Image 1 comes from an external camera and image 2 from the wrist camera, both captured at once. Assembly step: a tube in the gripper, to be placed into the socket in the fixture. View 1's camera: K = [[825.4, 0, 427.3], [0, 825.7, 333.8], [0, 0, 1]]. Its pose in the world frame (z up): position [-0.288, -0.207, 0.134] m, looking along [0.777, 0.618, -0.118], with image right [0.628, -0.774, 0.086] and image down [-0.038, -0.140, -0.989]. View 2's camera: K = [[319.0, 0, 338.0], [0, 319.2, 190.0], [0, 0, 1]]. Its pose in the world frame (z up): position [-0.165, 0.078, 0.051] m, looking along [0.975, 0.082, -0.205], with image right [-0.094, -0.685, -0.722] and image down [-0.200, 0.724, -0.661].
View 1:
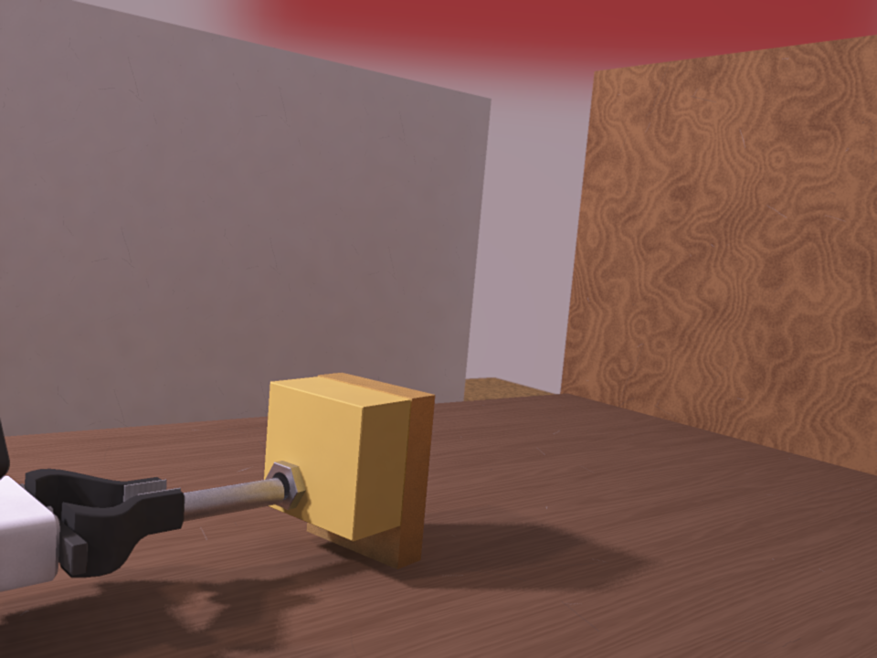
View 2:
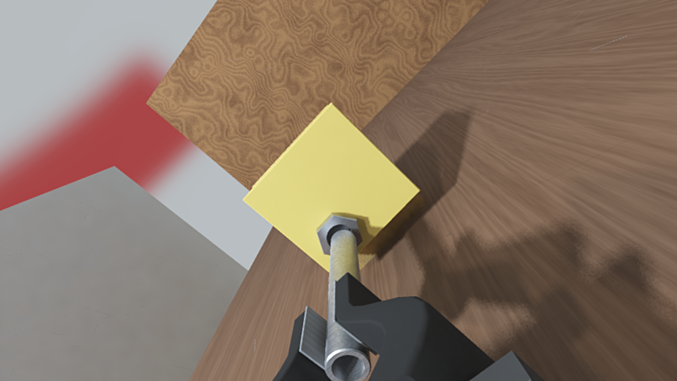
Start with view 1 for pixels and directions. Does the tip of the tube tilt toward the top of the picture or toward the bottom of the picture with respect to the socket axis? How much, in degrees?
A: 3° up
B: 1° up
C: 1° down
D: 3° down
D
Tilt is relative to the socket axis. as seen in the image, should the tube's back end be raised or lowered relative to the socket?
it should be lowered.
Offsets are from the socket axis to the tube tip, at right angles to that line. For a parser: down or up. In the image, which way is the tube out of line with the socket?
down
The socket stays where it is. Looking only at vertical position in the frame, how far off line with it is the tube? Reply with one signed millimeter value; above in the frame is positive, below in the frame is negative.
-2 mm
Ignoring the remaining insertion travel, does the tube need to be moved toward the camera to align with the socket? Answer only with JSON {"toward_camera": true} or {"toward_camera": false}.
{"toward_camera": true}
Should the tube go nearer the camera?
Yes
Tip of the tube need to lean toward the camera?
No
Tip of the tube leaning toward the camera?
Yes
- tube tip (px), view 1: x=277, y=491
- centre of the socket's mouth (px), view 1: x=280, y=486
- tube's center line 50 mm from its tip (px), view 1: x=188, y=506
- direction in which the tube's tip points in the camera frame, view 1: [0.73, -0.02, 0.69]
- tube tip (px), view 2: x=343, y=241
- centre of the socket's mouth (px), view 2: x=340, y=237
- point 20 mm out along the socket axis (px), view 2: x=344, y=251
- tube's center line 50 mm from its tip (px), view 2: x=345, y=299
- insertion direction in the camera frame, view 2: [-0.09, -0.20, 0.98]
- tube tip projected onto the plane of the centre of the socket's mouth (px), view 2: x=343, y=240
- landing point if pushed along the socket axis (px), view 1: x=280, y=490
